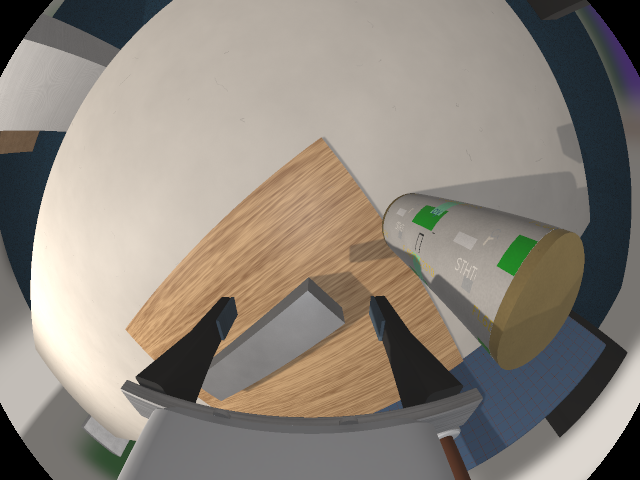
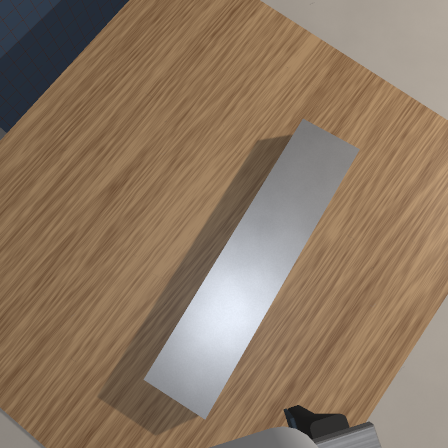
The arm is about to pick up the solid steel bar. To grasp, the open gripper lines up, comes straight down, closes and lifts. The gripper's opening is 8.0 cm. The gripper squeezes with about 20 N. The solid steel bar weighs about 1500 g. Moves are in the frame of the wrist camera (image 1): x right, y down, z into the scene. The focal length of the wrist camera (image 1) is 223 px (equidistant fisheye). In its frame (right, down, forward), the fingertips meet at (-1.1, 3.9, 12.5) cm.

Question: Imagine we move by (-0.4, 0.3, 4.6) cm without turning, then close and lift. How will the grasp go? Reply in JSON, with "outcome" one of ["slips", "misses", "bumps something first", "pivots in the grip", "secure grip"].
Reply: {"outcome": "slips"}

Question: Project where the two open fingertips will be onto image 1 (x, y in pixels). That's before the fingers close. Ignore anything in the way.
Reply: (252, 293) and (352, 292)

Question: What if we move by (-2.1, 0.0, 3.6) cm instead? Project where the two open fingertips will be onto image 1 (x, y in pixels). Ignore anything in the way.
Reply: (227, 291) and (330, 291)

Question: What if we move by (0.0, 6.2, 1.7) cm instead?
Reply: (252, 375) and (359, 375)
